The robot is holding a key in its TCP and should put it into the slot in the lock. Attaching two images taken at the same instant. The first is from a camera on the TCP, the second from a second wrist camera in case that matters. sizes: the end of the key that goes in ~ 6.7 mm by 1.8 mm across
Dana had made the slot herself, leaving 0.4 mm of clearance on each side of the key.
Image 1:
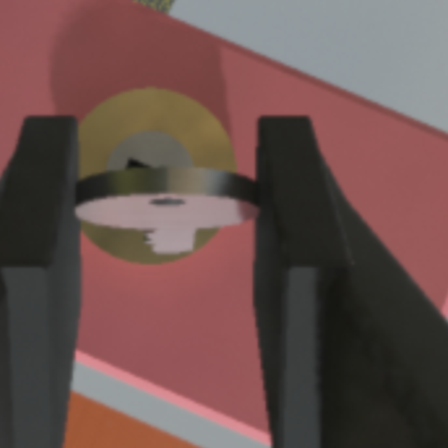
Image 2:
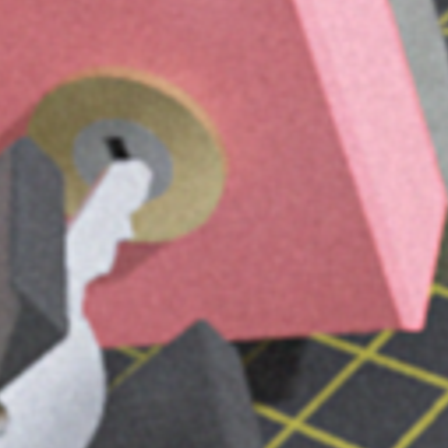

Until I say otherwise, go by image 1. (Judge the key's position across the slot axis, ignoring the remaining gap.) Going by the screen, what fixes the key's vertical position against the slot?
Bring it higher

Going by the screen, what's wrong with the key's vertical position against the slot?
It's low

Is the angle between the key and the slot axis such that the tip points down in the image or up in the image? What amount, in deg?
10° down

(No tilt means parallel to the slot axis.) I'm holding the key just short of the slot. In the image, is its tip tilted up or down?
Down

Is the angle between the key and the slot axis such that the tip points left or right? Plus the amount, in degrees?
0°

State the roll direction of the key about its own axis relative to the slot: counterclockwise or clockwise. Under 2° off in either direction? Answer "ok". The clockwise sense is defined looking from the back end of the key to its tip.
counterclockwise

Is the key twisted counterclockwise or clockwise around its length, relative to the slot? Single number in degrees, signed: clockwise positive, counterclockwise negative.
-23
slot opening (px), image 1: (150, 175)
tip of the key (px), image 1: (166, 246)
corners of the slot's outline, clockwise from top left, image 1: (129, 157), (177, 177), (170, 194), (122, 173)
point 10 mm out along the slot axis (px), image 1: (149, 172)
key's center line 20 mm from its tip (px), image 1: (166, 218)
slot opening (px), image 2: (122, 161)
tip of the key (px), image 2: (140, 169)
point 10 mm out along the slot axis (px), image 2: (97, 211)
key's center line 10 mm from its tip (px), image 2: (102, 229)
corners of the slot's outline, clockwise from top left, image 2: (102, 138), (121, 135), (142, 185), (123, 187)
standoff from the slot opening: 11.4 mm
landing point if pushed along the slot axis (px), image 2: (167, 113)
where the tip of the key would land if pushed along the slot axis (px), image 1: (166, 245)
